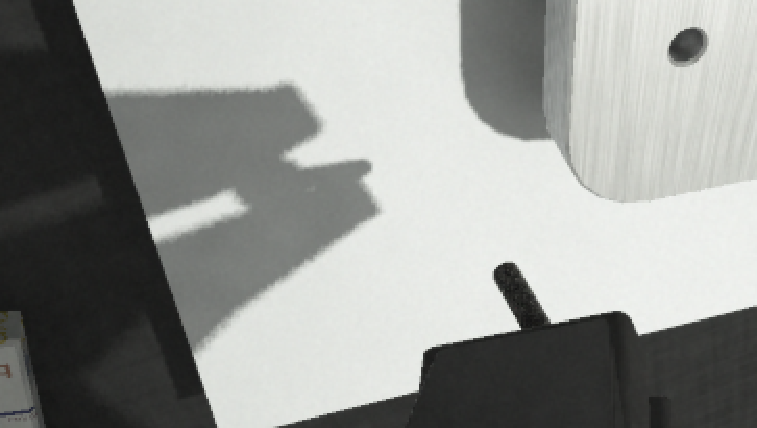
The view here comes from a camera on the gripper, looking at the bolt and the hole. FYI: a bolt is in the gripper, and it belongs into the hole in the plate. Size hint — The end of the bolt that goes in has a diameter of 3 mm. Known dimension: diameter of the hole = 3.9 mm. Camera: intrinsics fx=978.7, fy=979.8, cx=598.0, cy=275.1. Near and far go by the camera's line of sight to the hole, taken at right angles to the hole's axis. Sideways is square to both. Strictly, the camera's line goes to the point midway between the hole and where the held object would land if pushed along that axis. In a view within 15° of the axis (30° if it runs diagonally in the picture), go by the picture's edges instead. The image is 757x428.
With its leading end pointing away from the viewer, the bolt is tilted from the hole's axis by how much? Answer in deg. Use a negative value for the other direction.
2
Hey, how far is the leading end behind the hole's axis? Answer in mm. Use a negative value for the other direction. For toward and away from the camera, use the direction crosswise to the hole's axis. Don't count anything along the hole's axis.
7.0
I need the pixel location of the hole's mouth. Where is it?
(687, 47)
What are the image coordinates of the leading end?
(505, 272)
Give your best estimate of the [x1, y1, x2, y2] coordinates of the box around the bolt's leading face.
[492, 261, 518, 283]
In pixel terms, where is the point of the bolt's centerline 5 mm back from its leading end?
(522, 301)
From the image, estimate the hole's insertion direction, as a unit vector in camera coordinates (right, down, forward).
[-0.37, -0.67, 0.65]
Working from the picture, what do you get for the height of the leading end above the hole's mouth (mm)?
7.2 mm
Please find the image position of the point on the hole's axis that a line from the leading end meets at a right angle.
(718, 84)
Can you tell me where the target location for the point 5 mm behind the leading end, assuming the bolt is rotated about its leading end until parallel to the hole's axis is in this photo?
(519, 304)
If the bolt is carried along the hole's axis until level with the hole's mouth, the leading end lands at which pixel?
(485, 229)
